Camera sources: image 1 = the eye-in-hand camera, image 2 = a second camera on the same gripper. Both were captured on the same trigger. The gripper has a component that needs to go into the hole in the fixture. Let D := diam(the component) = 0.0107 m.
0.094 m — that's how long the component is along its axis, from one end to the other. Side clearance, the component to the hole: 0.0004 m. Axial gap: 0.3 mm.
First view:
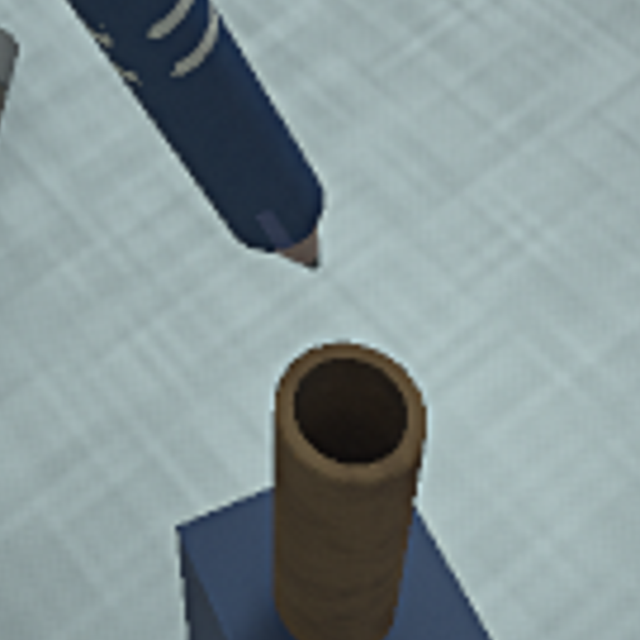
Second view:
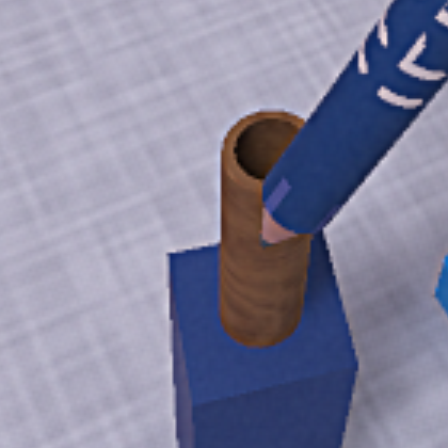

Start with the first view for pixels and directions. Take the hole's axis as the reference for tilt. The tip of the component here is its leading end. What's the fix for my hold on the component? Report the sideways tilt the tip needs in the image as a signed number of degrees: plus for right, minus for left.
-18°

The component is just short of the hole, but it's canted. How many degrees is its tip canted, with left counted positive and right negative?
-18°

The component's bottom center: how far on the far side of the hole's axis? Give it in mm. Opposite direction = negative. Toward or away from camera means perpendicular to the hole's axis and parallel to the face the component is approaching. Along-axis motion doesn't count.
16

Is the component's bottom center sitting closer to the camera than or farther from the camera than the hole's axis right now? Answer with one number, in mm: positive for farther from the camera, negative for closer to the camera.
16

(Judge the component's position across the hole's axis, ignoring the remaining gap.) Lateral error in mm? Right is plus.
-5 mm

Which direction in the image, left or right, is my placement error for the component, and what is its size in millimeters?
Left, 5 mm
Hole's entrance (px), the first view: (350, 410)
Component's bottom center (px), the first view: (314, 266)
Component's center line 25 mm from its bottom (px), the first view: (239, 152)
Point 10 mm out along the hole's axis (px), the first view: (353, 365)
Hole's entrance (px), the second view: (272, 149)
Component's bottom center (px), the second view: (263, 244)
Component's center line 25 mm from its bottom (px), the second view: (329, 158)
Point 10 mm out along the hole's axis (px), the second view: (274, 111)
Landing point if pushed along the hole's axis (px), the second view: (263, 245)
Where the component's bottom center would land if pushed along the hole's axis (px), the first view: (314, 267)
